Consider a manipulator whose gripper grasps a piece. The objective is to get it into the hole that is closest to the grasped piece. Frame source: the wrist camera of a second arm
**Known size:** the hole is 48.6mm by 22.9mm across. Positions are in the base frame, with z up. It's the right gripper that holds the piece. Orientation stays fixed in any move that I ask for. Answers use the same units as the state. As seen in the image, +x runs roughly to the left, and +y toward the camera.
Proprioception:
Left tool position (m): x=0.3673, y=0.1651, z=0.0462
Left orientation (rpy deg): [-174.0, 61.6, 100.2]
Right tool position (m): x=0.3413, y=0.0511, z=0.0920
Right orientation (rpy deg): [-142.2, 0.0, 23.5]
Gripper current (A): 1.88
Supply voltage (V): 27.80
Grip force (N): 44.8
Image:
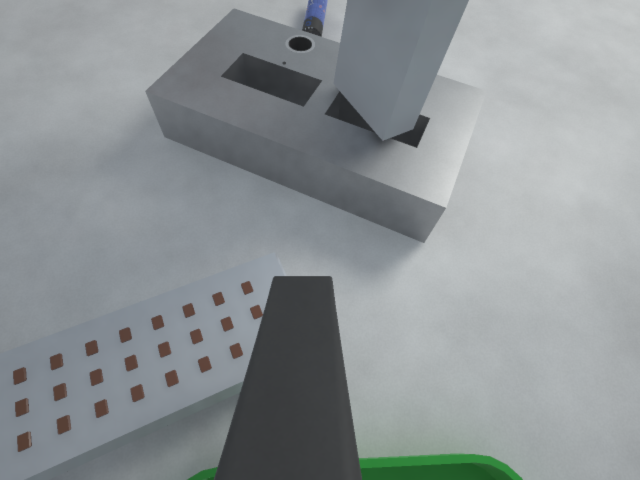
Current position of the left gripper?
x=0.3673, y=0.1651, z=0.0462
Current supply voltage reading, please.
27.80 V
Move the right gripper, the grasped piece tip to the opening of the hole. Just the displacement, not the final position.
x=-0.0033, y=0.0049, z=-0.0010
